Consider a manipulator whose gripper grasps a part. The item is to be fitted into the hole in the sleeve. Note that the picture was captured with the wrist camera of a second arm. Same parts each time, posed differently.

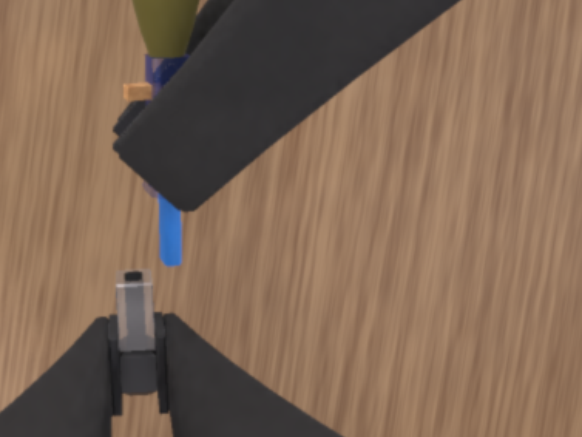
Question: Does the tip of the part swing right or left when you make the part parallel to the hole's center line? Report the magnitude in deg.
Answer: right, 1°

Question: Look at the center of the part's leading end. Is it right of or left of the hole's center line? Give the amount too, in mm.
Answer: right, 7 mm

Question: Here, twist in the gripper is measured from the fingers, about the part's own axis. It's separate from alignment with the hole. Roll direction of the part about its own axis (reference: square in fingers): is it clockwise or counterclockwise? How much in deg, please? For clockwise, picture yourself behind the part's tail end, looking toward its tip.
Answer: counterclockwise, 12°

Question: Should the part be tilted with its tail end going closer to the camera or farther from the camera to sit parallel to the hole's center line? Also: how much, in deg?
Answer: farther, 3°

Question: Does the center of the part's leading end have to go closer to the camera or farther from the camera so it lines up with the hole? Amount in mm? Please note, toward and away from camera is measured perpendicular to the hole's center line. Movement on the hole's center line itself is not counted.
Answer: farther, 16 mm

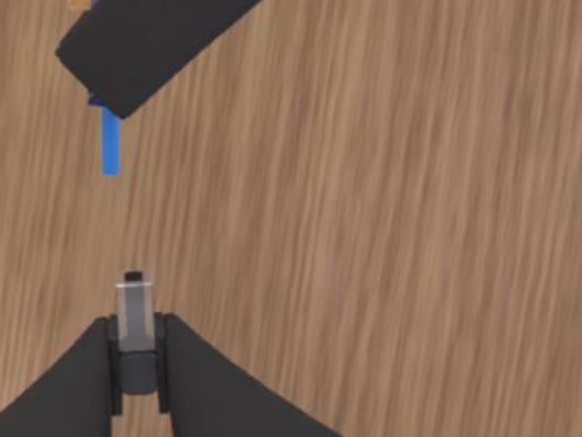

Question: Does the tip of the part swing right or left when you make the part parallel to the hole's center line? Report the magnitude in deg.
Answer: right, 3°

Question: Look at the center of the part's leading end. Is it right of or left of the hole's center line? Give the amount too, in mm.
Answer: left, 3 mm

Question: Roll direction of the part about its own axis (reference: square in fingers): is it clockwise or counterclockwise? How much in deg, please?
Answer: 0°

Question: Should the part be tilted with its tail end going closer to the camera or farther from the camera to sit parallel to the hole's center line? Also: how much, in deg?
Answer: farther, 3°

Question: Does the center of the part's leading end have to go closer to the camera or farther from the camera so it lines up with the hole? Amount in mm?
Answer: farther, 2 mm

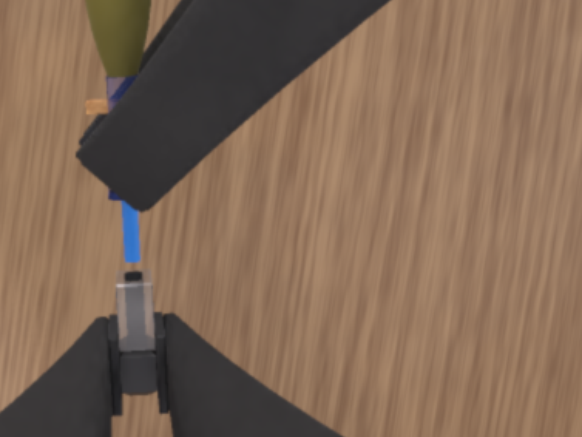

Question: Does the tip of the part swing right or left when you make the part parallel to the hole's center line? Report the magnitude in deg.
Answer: 0°

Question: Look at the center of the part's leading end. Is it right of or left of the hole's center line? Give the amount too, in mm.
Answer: 0 mm

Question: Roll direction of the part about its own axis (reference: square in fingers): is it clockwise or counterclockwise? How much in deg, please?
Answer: 0°

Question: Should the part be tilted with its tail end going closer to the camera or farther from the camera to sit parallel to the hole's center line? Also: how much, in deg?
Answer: 0°

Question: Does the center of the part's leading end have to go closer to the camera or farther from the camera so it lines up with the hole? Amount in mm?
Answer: 0 mm

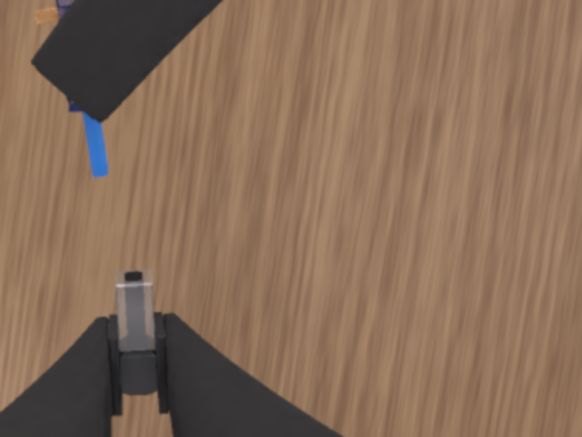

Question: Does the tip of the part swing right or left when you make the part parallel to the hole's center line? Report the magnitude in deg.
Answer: left, 5°

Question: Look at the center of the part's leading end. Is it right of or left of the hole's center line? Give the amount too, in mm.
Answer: left, 5 mm

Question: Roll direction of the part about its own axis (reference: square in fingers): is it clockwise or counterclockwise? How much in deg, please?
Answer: 0°

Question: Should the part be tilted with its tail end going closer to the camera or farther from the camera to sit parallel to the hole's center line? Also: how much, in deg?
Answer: farther, 2°

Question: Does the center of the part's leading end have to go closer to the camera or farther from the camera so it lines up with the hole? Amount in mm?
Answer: closer, 3 mm
